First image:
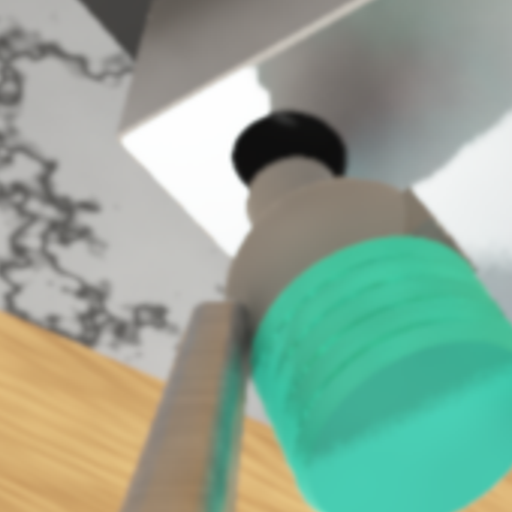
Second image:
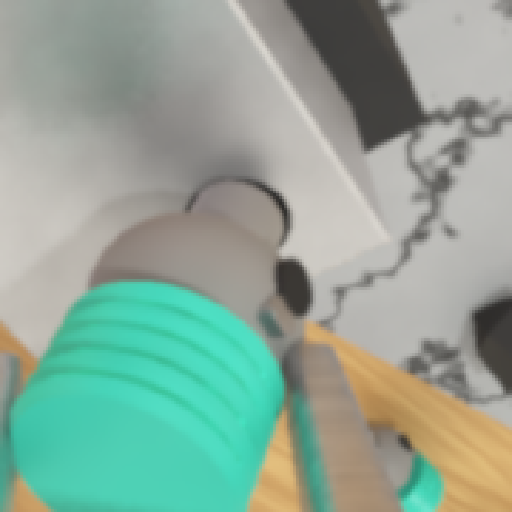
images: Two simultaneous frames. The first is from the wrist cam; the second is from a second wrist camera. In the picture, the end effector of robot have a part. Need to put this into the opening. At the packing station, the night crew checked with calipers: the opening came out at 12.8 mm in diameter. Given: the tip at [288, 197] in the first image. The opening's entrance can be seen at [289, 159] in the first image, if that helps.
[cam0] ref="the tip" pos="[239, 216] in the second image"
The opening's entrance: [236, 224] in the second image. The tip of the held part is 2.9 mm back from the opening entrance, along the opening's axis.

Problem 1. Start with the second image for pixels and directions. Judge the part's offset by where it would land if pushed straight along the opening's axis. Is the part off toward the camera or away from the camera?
toward the camera

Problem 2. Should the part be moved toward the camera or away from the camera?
away from the camera

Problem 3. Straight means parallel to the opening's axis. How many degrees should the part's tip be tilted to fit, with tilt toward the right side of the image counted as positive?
-21°

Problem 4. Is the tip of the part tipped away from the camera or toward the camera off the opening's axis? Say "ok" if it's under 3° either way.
ok

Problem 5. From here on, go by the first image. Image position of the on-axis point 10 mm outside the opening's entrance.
[285, 213]

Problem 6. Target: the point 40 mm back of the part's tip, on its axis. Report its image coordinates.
[422, 431]

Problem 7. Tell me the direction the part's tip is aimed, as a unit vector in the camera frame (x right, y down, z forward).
[-0.37, -0.51, 0.78]

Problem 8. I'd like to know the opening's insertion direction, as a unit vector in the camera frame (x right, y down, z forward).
[-0.02, -0.59, 0.80]

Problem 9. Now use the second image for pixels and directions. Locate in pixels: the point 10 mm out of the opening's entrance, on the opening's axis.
[242, 275]

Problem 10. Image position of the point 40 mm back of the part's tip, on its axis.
[124, 469]

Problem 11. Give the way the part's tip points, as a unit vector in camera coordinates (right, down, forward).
[0.33, -0.61, 0.72]

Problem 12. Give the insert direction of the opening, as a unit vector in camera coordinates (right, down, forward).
[-0.02, -0.59, 0.80]

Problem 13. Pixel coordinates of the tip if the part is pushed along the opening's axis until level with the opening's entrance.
[237, 202]

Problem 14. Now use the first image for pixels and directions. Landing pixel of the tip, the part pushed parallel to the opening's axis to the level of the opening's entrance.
[290, 182]
